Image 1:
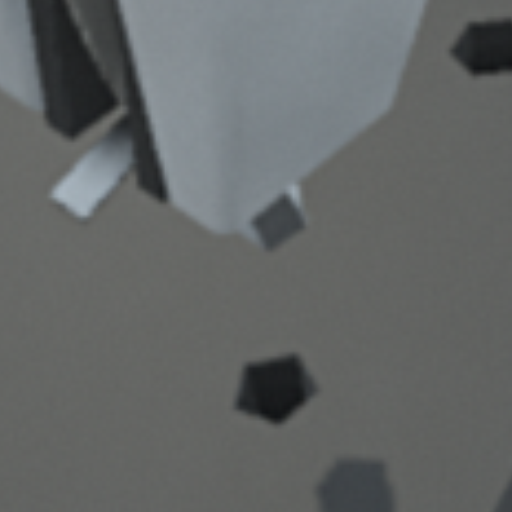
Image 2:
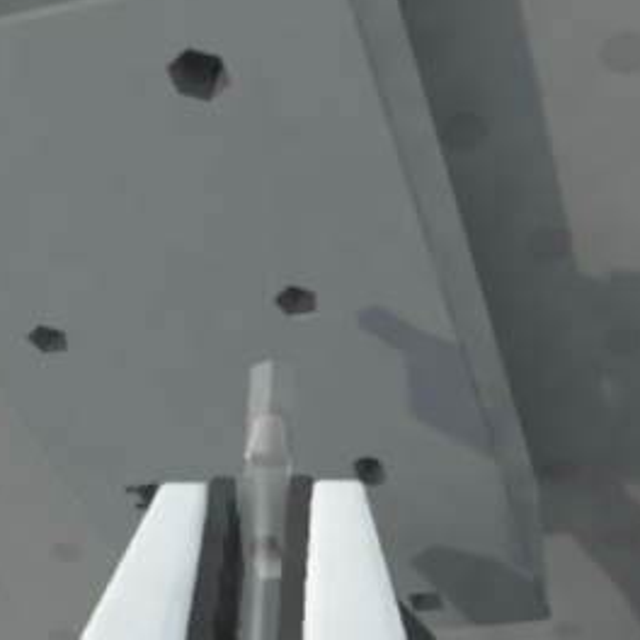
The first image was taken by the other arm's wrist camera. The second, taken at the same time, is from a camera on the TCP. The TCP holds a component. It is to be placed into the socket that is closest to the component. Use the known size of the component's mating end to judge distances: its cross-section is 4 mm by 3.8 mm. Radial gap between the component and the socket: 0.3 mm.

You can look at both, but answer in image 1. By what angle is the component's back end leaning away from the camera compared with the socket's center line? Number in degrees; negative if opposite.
-11

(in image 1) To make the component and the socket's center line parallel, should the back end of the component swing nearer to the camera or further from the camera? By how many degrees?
further, 11°

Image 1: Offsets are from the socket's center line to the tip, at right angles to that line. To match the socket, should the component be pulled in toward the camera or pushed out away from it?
Pulled in

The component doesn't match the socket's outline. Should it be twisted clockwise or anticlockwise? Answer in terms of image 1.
anticlockwise

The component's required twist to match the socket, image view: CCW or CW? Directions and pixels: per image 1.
CCW
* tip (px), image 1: [273, 218]
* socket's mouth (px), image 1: [274, 388]
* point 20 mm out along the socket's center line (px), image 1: [211, 143]
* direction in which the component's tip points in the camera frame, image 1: [0.20, 0.57, 0.80]
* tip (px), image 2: [273, 368]
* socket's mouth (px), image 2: [297, 302]
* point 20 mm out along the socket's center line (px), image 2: [270, 480]
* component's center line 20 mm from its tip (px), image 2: [260, 614]
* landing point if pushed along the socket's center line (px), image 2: [288, 280]
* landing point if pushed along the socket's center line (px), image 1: [304, 344]

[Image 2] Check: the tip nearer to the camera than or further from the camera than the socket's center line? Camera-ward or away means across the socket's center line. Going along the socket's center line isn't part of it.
nearer

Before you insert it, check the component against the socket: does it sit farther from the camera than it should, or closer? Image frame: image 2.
Closer
